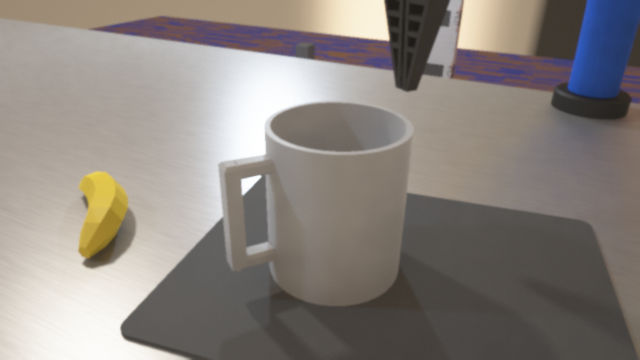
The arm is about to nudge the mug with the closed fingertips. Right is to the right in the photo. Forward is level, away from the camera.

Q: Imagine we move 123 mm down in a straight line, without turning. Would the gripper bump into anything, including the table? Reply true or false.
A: true
